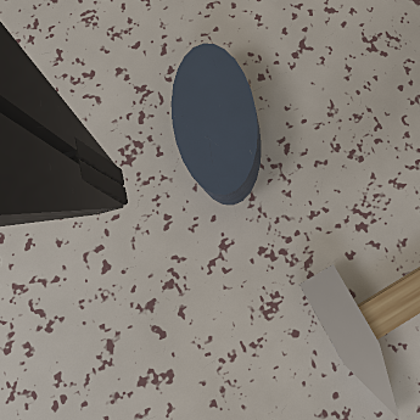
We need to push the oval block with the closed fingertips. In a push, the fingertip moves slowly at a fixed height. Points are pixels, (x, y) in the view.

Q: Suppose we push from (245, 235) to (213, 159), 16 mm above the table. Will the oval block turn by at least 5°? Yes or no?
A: Yes
